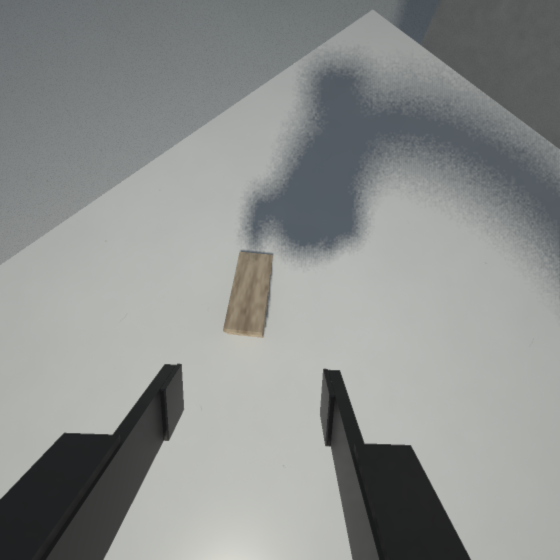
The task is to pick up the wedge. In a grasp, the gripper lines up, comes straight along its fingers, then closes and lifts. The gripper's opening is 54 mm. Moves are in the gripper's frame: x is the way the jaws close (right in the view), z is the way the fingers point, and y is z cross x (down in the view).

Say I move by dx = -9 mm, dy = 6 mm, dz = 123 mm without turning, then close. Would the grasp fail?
No

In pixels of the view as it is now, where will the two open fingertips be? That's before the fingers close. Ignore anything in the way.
[222, 301] and [291, 303]

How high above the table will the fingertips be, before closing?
14 mm

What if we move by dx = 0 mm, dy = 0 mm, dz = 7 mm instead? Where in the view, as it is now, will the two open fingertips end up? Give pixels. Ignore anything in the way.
[188, 377] and [319, 381]

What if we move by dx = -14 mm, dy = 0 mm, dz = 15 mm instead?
[162, 365] and [284, 369]

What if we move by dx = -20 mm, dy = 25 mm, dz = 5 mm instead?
[142, 429] and [268, 433]

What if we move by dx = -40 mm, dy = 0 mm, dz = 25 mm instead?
[116, 352] and [230, 356]
